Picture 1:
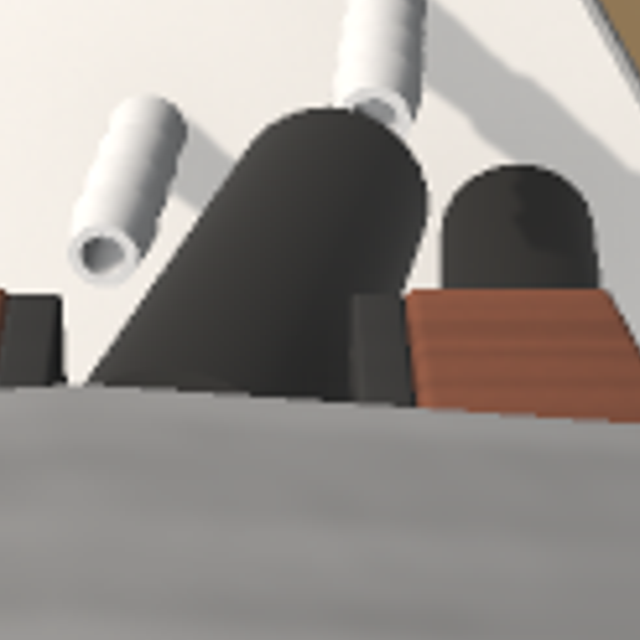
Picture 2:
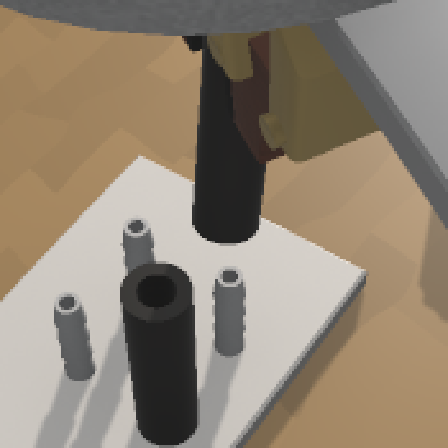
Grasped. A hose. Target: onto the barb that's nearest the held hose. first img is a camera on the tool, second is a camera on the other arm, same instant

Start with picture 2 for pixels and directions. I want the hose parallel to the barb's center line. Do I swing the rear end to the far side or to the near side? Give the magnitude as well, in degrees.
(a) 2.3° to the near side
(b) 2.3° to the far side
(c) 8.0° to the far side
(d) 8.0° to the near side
d
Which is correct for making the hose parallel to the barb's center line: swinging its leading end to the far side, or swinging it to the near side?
Far side
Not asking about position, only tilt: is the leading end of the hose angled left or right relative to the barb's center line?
Left
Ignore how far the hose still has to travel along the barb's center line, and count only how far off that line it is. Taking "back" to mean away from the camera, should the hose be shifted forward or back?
forward
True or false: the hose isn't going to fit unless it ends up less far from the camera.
True
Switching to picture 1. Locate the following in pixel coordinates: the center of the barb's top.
(373, 120)
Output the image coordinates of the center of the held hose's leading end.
(330, 200)
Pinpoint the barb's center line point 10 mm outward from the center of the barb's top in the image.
(367, 184)
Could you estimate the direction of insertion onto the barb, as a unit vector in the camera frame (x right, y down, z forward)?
[0.10, -0.42, 0.90]
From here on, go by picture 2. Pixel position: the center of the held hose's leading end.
(225, 222)
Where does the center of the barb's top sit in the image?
(229, 276)
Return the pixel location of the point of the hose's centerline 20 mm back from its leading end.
(233, 129)
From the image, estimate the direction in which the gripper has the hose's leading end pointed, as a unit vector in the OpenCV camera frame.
[-0.07, 0.63, 0.77]
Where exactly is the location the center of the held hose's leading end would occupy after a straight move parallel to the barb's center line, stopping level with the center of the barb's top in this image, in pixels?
(225, 267)
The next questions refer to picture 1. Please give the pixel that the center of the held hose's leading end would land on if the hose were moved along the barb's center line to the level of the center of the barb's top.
(342, 117)
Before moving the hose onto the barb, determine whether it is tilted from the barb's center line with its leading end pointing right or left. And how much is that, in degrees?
Right, 6.1°
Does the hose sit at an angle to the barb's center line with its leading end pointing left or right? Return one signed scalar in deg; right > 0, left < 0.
6.1
